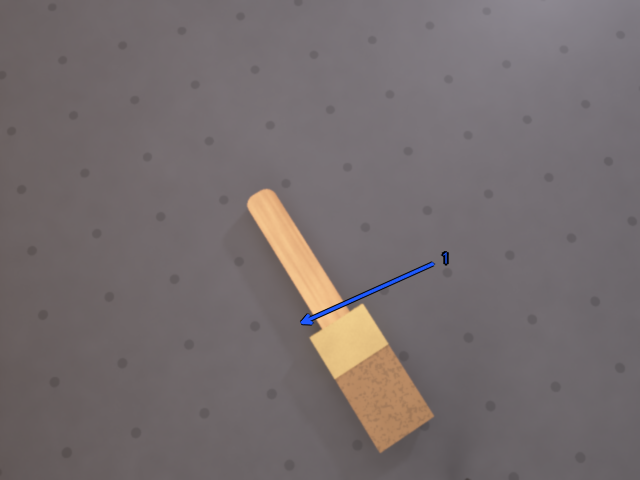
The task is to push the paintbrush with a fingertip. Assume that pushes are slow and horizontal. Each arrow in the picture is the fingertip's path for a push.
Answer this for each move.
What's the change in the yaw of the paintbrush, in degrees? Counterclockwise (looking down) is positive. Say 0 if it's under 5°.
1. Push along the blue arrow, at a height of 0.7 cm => 21
